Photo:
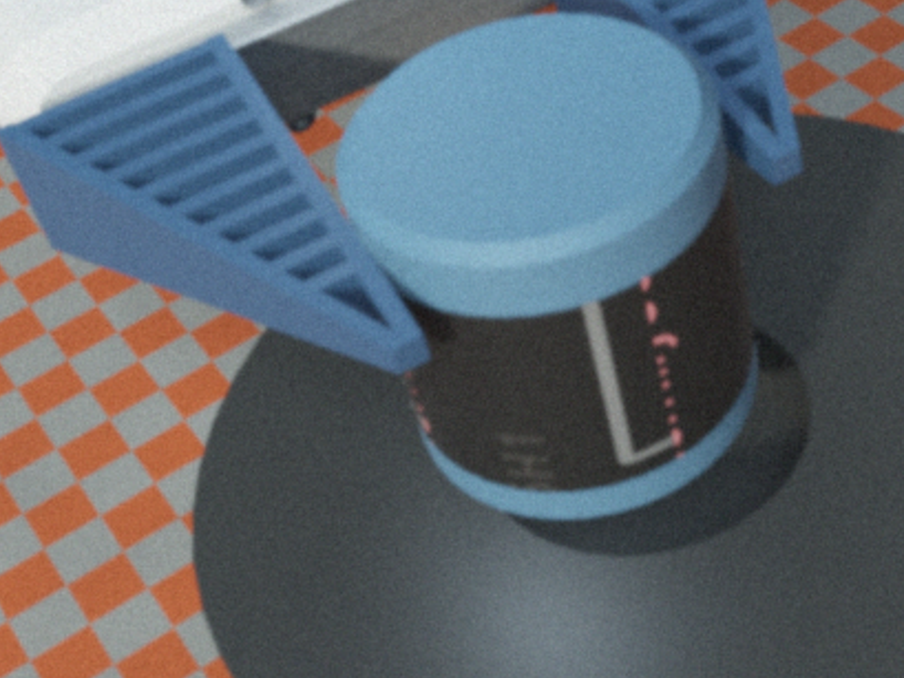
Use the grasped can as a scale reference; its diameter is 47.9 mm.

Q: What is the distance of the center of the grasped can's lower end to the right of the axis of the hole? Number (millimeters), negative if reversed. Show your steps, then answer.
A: Bottom at [590, 392], hole at [644, 422]
Gap along the axis ≈ 11.6 mm
Pushed straight in, it lands at [604, 447]
Its miss has a component of 44.7 px to the left
Scale that way ≈ 6.86 px/mm
Offset = 44.7 / 6.86 = 6.5 mm
Answer: -6.5

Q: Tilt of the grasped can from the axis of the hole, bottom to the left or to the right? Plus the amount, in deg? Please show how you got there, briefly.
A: Bottom at [590, 392]
30 mm back along its center line: [552, 237]
If it were straight, that would be at [549, 234]
The difference has a component of 1.8 px to the right
At about 7.71 px/mm, that's 1.8 / 7.71 = 0.2 mm
Its upper end leans asin(0.2 / 30) = 0° that way
Answer: 0°

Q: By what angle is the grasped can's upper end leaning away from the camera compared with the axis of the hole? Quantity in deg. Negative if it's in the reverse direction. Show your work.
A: If it were straight, the grasped can would be seen about 45° from end-on
It's seen about 43° from end-on
Its upper end leans 45 - 43 = 2° nearer to the camera, so its bottom points further from the camera
Answer: -2

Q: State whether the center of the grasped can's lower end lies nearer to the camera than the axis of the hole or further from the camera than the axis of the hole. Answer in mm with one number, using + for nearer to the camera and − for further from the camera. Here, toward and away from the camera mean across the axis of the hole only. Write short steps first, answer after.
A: Bottom at [590, 392], hole at [644, 422]
Gap along the axis ≈ 11.6 mm
Pushed straight in, it lands at [604, 447]
Its miss has a component of 14.3 px nearer to the camera
Scale that way ≈ 5.02 px/mm
Offset = 14.3 / 5.02 = 2.8 mm
Answer: 2.8
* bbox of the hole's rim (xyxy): [480, 306, 810, 556]
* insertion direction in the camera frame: [0.15, 0.74, 0.65]
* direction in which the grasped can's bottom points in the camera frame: [0.14, 0.73, 0.67]
